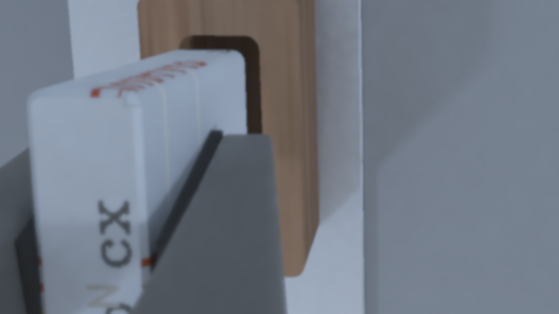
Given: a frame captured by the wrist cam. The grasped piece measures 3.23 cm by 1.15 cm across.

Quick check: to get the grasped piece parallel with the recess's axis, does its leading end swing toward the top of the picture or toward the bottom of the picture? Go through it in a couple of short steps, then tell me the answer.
Leading end at [210, 159]
50 mm back along its center line: [102, 241]
If it were straight, that would be at [118, 264]
The difference has a component of 23.3 px toward the top of the picture
At about 9.13 px/mm, that's 23.3 / 9.13 = 2.6 mm
Its back end leans asin(2.6 / 50) = 3° that way, so its leading end points toward the bottom of the picture
So: up

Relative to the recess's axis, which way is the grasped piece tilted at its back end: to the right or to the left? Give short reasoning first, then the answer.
Leading end at [210, 159]
50 mm back along its center line: [102, 241]
If it were straight, that would be at [118, 264]
The difference has a component of 14.8 px to the left
At about 9.53 px/mm, that's 14.8 / 9.53 = 1.6 mm
Its back end leans asin(1.6 / 50) = 2° that way, so its leading end points to the right
So: left

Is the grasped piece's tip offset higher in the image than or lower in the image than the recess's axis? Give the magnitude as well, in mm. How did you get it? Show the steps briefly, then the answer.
Leading end at [210, 159], recess at [223, 141]
Gap along the axis ≈ 11.2 mm
Pushed straight in, it lands at [223, 143]
Its miss has a component of 2.3 px toward the bottom of the picture
Scale that way ≈ 6.17 px/mm
Offset = 2.3 / 6.17 = 0.4 mm
So: 0.4 mm lower
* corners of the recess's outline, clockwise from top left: [177, 35], [259, 35], [266, 241], [189, 241]
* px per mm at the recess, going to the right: 6.3
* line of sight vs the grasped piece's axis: 16°
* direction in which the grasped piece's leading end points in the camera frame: [0.04, -0.22, 0.98]
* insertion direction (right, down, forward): [0.01, -0.27, 0.96]
